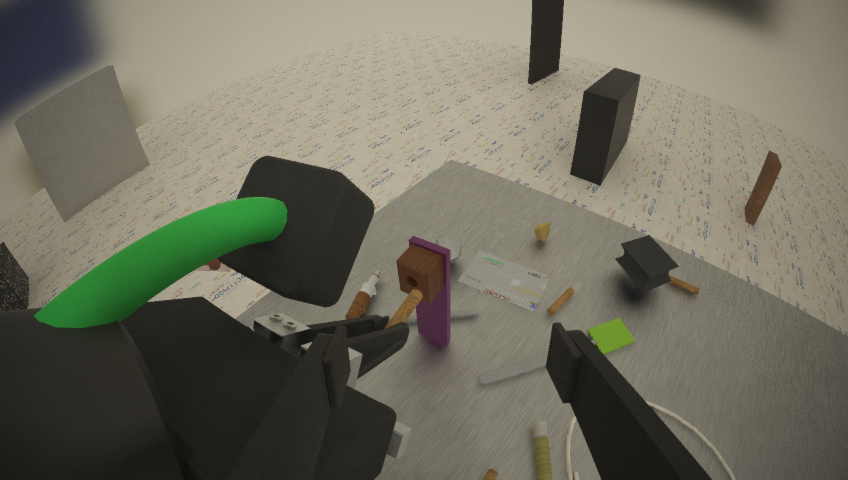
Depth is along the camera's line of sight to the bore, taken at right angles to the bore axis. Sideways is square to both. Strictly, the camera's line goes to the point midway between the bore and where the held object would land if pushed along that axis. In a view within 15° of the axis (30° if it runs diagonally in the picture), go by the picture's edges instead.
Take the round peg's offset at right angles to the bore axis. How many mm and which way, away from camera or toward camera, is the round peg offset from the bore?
23 mm toward the camera.

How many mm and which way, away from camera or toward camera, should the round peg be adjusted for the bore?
23 mm away from the camera.

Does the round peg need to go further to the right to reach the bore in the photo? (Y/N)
N

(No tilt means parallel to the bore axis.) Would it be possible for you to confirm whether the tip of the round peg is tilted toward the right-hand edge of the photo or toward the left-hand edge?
It is tilted toward the left-hand edge.

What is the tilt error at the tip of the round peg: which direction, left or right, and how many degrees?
Left, 3°
